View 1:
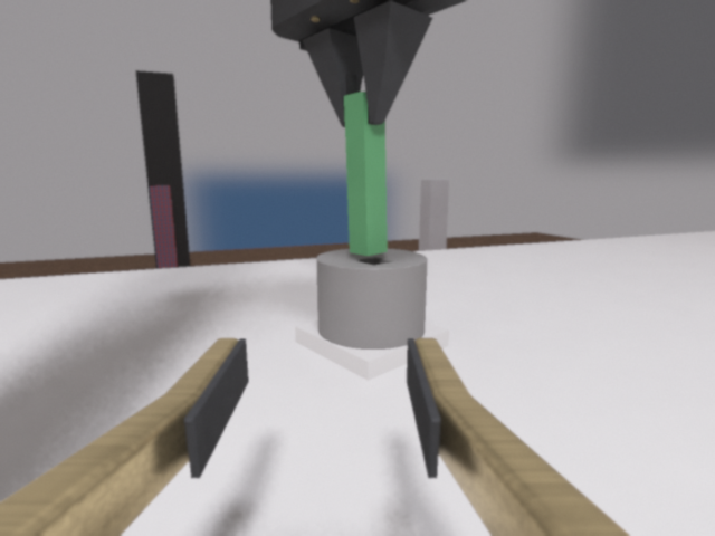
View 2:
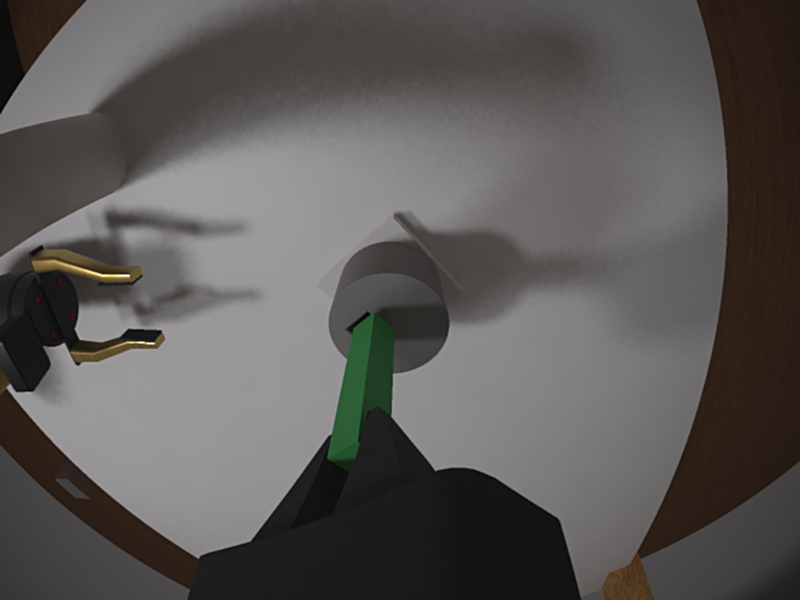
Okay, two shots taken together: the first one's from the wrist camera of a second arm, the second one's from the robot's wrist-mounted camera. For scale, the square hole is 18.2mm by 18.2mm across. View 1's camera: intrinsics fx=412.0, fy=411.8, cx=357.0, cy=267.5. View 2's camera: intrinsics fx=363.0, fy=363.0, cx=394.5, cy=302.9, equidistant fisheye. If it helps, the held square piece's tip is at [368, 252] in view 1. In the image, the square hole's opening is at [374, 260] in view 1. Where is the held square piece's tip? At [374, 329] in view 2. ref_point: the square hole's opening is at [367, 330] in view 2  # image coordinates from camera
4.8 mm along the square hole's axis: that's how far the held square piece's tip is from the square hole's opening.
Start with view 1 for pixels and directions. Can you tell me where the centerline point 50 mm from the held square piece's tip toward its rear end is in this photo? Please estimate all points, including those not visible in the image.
[366, 172]
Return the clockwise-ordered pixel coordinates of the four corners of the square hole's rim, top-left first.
[354, 260], [375, 257], [394, 261], [374, 264]
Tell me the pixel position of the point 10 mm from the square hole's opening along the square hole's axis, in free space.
[374, 245]
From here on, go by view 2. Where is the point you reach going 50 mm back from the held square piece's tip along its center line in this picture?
[367, 386]
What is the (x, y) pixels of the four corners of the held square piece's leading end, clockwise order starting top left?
[353, 328], [374, 311], [394, 330], [373, 346]
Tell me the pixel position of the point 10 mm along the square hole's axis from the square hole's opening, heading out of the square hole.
[366, 340]
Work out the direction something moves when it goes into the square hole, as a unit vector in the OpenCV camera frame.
[0.00, -0.50, 0.86]
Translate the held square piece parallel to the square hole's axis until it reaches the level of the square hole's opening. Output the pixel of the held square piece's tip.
[374, 325]
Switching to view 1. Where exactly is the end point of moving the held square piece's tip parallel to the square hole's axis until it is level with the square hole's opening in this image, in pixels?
[368, 259]
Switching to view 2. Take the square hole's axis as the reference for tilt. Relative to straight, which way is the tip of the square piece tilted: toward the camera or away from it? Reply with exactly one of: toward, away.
away
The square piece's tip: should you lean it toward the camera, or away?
toward
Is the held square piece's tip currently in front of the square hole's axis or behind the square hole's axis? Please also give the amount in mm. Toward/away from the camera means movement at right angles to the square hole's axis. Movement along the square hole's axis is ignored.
In front, 4 mm
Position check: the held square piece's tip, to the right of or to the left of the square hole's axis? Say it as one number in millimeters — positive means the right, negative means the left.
4
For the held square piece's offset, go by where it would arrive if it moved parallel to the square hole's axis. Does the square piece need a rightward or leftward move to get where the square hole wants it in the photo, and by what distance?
Leftward, 4 mm
